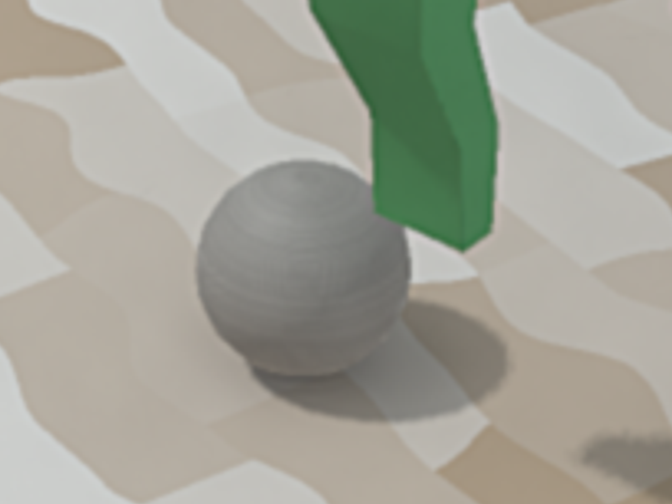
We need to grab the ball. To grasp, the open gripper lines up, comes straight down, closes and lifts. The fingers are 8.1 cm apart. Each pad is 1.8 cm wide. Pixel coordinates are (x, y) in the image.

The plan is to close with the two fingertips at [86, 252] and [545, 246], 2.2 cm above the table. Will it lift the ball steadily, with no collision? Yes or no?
Yes
